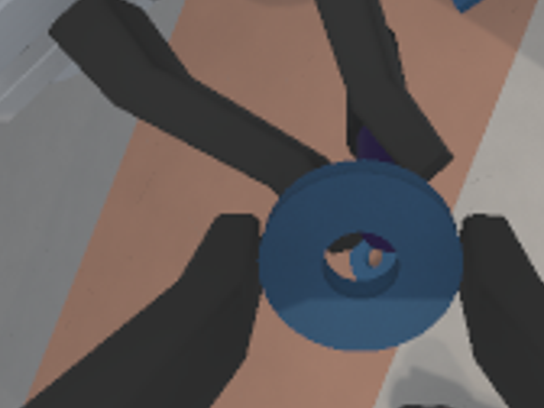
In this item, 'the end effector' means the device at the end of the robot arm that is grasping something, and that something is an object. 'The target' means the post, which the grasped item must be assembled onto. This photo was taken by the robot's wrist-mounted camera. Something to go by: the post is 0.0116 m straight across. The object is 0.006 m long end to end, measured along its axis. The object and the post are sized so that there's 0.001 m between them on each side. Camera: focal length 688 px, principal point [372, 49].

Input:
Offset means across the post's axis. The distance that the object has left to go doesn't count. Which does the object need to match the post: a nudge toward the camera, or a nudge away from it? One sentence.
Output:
It needs a nudge toward the camera.
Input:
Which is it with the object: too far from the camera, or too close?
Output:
Too far from the camera, 2 mm.
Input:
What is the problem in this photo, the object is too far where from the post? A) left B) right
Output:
A
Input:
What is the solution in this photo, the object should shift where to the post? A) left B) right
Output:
B
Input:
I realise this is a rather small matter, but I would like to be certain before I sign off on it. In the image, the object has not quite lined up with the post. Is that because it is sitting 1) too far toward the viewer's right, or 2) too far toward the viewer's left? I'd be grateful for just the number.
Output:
2
